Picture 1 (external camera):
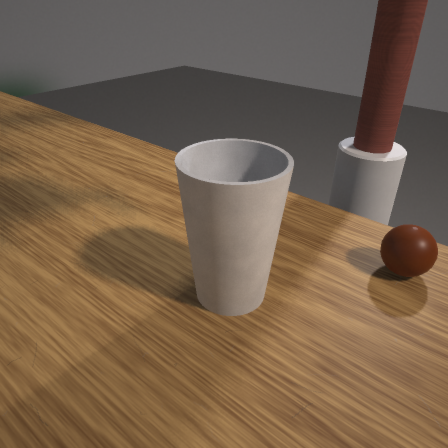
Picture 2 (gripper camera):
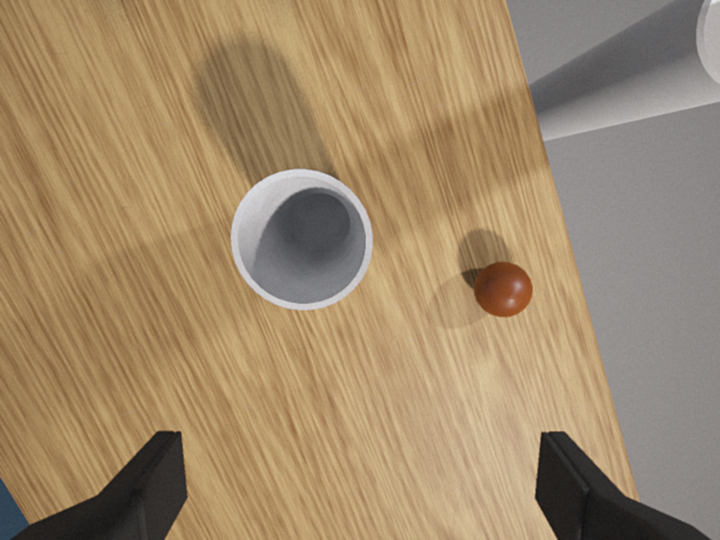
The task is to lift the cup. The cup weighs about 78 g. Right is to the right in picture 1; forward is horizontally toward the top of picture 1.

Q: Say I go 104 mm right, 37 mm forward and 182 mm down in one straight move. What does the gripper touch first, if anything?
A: Nothing
